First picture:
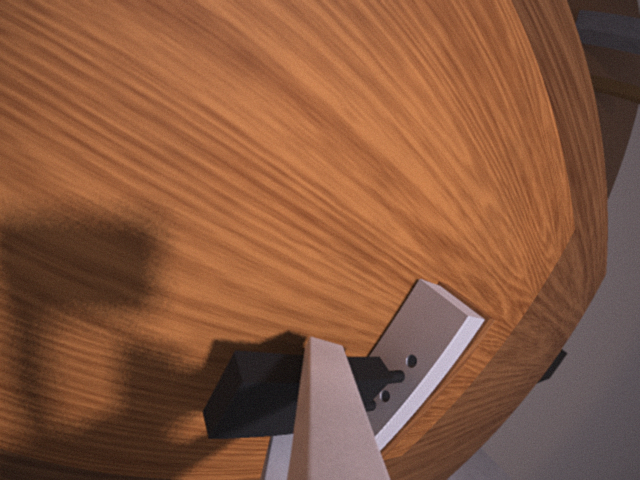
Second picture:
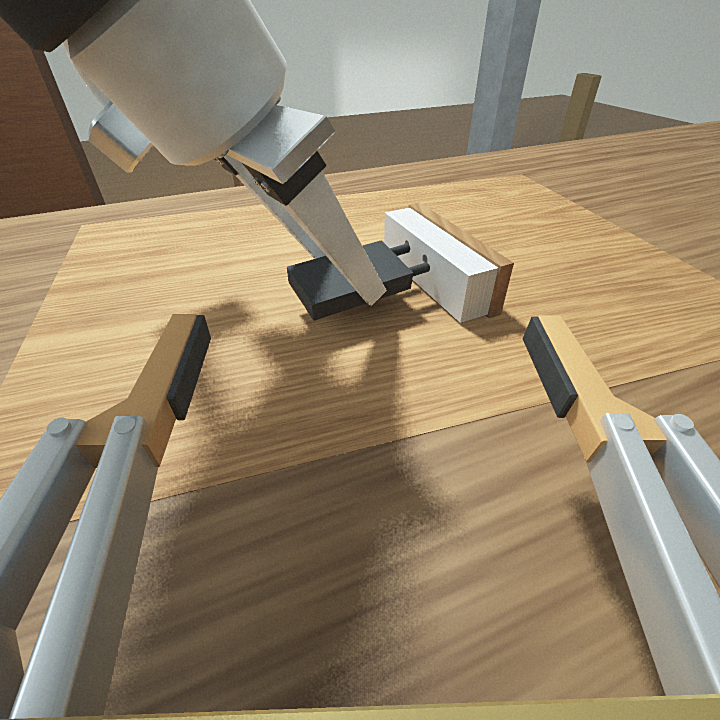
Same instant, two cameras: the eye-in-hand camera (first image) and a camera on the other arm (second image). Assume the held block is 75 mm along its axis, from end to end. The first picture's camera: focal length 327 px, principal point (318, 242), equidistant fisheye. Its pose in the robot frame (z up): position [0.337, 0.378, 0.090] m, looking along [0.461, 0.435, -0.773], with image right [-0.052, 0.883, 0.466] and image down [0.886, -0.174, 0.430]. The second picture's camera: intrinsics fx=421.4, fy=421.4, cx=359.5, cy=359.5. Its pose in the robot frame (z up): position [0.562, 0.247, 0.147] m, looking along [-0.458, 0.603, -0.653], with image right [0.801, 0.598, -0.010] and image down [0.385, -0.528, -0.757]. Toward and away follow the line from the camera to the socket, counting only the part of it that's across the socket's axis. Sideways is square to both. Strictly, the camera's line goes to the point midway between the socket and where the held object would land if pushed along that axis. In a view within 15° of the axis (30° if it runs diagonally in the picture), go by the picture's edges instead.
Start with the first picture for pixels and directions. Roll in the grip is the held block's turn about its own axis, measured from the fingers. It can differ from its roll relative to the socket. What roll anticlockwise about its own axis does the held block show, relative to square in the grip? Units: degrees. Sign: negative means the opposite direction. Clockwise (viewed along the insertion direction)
-11
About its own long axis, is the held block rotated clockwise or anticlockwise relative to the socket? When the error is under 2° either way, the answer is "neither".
clockwise
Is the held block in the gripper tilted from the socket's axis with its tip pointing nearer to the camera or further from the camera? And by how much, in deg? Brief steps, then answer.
Tip at (386, 391)
50 mm back along its center line: (288, 399)
If it were straight, that would be at (293, 397)
The difference has a component of 5.3 px further from the camera
At about 1.77 px/mm, that's 5.3 / 1.77 = 3.0 mm
Its back end leans asin(3.0 / 50) = 3° that way, so its tip points nearer to the camera
Answer: nearer, 3°
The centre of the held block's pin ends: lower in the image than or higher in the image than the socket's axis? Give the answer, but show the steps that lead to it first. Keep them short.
Tip at (386, 391), socket at (397, 379)
Gap along the axis ≈ 2.5 mm
Pushed straight in, it lands at (389, 390)
Its miss has a component of 10.7 px toward the bottom of the picture
Scale that way ≈ 2.21 px/mm
Offset = 10.7 / 2.21 = 4.8 mm
Answer: lower
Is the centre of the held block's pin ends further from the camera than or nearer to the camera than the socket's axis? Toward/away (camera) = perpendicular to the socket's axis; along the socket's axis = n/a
further
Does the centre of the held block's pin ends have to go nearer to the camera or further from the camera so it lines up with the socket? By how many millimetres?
nearer, 4.8 mm
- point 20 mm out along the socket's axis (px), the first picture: (368, 381)
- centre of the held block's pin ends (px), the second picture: (418, 257)
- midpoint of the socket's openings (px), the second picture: (415, 251)
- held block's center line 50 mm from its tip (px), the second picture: (341, 280)
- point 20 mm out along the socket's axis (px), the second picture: (386, 258)
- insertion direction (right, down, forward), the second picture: [0.91, -0.28, 0.31]
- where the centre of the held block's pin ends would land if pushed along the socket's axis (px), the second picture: (421, 256)
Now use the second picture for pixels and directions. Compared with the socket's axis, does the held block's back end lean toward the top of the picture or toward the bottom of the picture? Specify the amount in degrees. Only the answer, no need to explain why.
down, 3°
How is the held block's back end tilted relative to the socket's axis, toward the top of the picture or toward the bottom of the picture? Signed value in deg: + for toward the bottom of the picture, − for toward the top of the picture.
3
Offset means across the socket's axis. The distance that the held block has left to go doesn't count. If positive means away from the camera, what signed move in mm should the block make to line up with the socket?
+6.0 mm
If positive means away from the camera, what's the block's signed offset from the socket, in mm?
-6.0 mm
